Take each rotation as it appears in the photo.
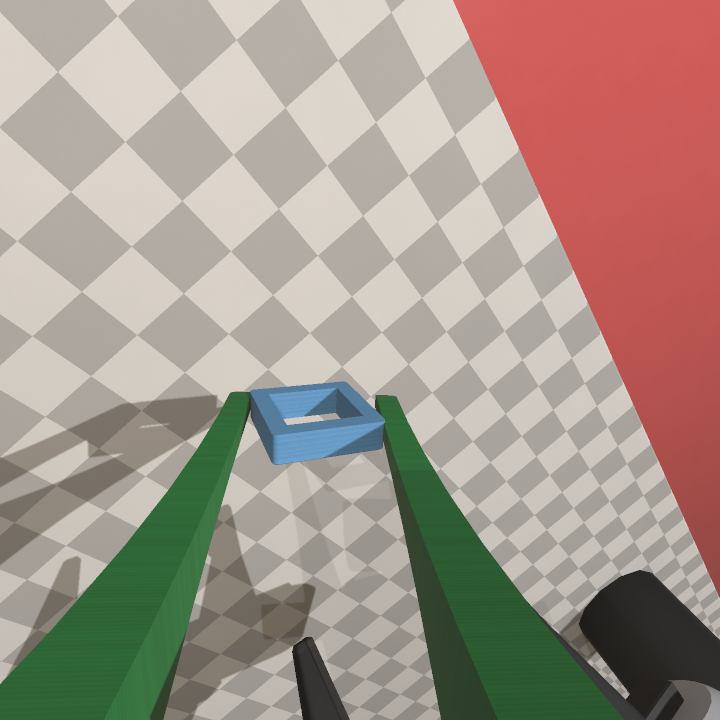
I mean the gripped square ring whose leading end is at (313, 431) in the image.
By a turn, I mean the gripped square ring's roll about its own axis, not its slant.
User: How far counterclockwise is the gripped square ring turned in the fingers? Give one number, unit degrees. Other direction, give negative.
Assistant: 18
